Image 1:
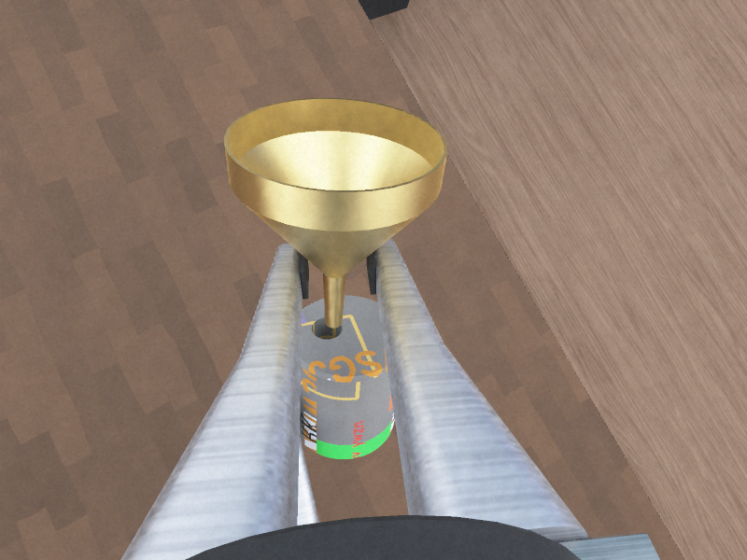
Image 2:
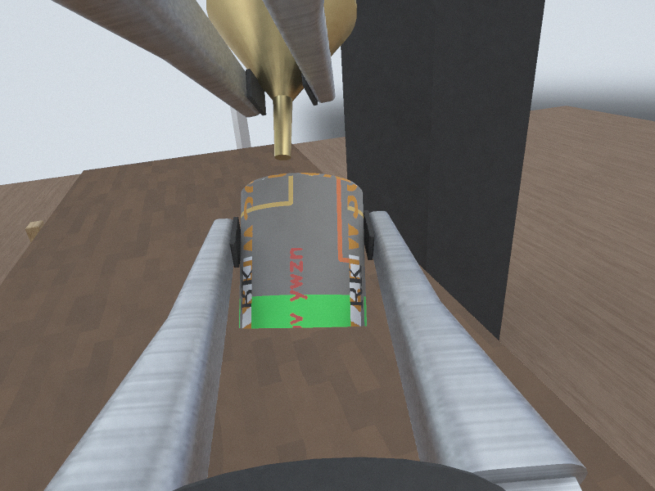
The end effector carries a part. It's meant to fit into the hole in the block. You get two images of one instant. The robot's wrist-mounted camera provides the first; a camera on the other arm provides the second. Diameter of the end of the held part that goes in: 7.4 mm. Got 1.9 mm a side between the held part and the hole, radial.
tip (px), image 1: [333, 321]
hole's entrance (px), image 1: [327, 328]
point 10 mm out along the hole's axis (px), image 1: [327, 308]
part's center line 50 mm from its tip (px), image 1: [336, 192]
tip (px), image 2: [282, 157]
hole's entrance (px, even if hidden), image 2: [285, 195]
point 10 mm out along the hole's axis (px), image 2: [285, 169]
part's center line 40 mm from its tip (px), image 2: [282, 56]
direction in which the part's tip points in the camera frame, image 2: [0.02, 0.98, -0.17]
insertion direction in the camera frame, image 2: [0.02, 0.98, -0.17]
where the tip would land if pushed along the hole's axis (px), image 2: [282, 188]
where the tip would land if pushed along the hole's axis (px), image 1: [333, 344]
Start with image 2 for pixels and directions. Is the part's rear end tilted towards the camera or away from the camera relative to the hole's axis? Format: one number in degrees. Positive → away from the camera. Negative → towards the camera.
0
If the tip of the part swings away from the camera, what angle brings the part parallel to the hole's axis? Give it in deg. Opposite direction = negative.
0
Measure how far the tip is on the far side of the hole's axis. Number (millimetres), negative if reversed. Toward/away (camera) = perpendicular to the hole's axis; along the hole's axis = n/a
-8.6
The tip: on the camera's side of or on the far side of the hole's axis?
camera's side
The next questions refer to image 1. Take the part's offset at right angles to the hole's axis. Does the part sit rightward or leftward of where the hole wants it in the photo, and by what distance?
Rightward, 2.3 mm
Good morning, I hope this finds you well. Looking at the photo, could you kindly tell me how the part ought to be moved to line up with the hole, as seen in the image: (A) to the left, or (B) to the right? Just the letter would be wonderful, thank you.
A
